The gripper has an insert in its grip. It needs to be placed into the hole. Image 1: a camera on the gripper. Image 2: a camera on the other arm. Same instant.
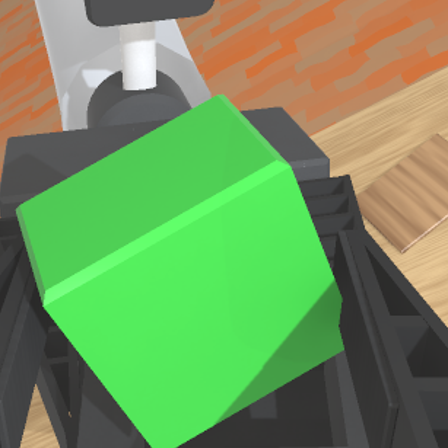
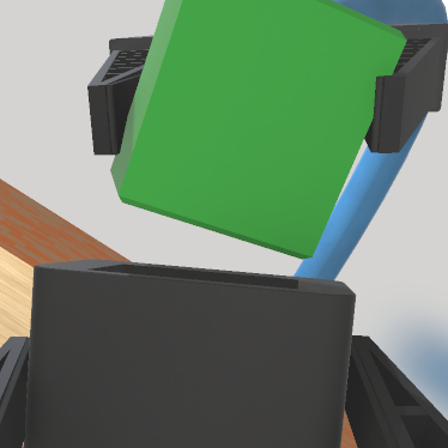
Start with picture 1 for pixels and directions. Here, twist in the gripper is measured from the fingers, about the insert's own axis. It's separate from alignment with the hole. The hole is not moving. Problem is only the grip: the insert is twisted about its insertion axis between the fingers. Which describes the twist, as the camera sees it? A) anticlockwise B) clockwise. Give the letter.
A

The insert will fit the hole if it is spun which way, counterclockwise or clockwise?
clockwise

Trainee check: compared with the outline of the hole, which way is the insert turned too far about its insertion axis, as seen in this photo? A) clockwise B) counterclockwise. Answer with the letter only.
B

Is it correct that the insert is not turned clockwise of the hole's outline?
Yes

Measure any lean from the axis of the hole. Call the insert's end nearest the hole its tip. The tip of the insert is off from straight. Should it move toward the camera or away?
away

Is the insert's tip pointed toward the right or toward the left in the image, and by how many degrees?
Toward the right, 17.4°

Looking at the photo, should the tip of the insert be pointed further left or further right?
It should be pointed further left.
